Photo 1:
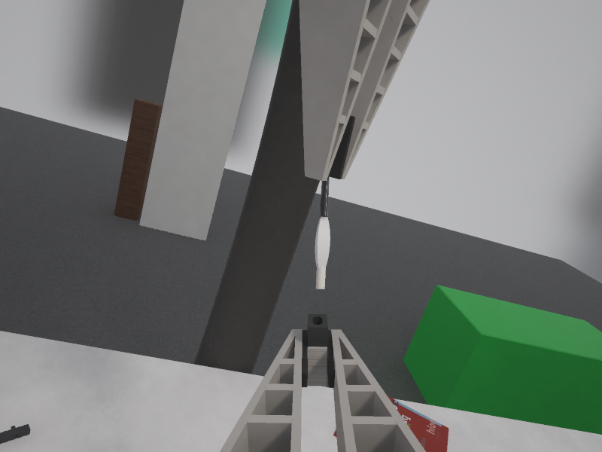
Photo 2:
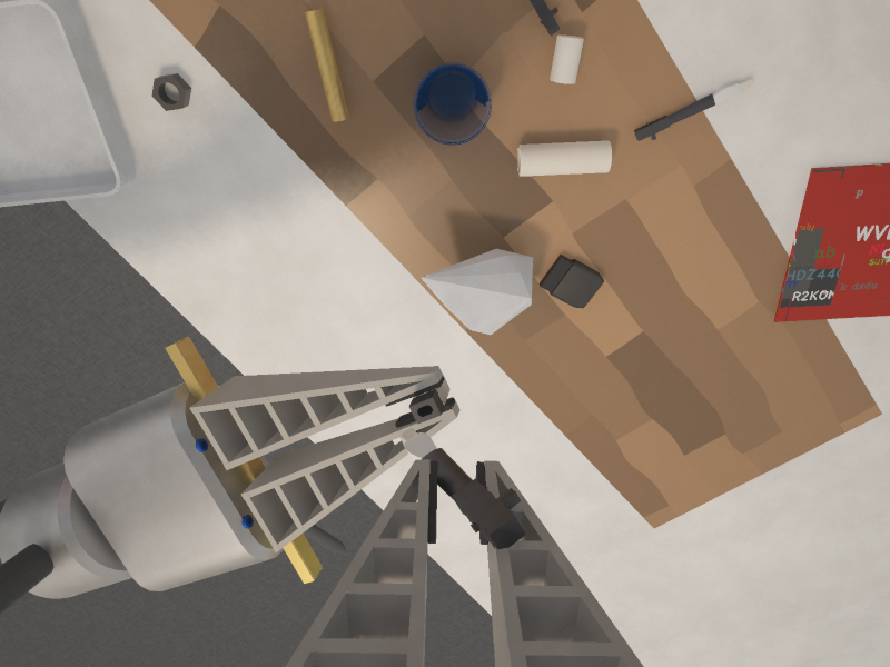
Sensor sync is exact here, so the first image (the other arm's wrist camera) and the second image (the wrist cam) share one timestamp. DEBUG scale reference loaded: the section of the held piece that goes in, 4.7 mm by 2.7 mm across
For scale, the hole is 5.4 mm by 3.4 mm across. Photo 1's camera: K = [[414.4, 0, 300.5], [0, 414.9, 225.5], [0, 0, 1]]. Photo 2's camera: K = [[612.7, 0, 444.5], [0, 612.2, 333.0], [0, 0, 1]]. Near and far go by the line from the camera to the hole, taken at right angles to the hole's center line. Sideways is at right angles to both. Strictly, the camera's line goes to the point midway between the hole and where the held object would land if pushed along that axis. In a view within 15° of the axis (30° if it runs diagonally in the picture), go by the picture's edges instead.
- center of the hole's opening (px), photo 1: (317, 320)
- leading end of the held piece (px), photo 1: (320, 289)
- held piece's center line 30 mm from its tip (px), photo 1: (324, 199)
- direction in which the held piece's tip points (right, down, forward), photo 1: [-0.06, 0.98, -0.18]
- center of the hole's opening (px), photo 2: (424, 411)
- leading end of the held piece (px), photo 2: (407, 434)
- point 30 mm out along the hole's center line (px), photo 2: (407, 453)
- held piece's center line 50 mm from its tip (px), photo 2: (464, 491)
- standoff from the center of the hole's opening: 13.8 mm
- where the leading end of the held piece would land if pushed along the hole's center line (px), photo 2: (415, 416)
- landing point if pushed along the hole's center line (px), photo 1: (319, 326)
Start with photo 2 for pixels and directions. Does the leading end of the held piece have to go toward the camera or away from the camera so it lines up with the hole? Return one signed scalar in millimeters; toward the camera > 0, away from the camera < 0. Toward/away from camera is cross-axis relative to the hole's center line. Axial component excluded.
3.0
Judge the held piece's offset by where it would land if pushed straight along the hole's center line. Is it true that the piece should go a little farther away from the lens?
No
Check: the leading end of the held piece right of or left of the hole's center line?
left
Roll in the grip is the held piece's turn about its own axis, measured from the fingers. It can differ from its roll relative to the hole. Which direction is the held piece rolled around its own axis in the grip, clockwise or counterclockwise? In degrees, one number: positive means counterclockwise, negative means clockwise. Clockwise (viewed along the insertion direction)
32
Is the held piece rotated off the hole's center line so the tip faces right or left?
left
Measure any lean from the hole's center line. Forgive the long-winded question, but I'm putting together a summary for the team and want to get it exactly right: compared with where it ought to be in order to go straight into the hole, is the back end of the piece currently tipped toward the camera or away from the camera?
Toward
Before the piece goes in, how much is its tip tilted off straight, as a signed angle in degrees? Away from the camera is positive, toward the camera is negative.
+20°
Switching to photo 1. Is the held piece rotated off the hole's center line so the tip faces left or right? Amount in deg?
left, 1 deg
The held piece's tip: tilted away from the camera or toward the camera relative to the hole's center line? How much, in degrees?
toward, 28 deg
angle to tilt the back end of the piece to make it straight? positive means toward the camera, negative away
+28°
